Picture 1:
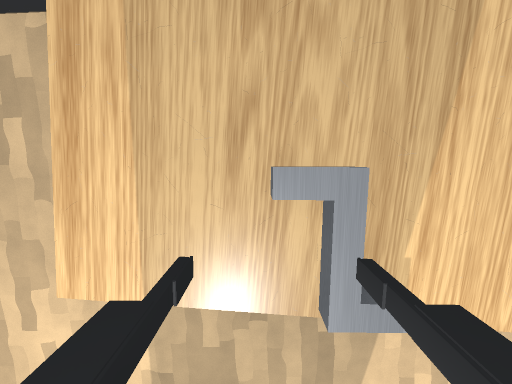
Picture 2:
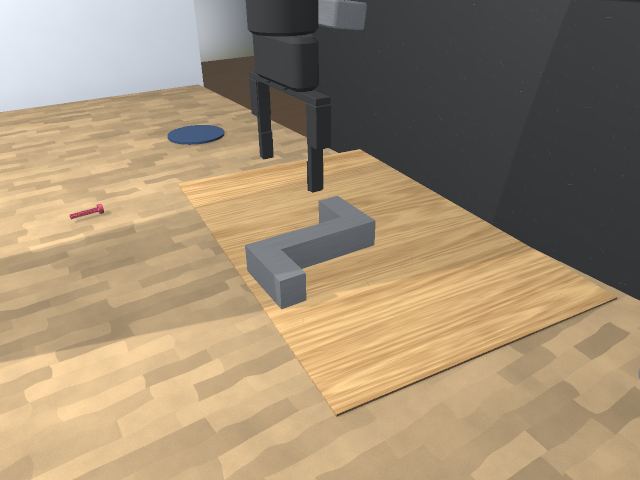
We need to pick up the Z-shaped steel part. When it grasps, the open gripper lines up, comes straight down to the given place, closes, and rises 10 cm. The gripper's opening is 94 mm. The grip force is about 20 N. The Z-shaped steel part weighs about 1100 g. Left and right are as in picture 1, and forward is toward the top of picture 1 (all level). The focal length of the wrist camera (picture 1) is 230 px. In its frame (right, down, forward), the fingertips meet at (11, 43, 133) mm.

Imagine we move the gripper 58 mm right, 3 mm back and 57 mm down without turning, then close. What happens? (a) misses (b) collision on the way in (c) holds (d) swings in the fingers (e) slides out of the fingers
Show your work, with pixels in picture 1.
Open fingertips: (282, 238) and (396, 239)
Their height above the table: 9 mm
Way in: clear.
The fingers overlap it by 19 mm from their tips.
Width at the pads: 23 mm
Once gripped, the pads press on it head-on.
Weight: about 1100 g
Center of mass: (341, 246), 5 mm horizontally from the middle of where it's gripped
The pads can hold that.
Answer: c
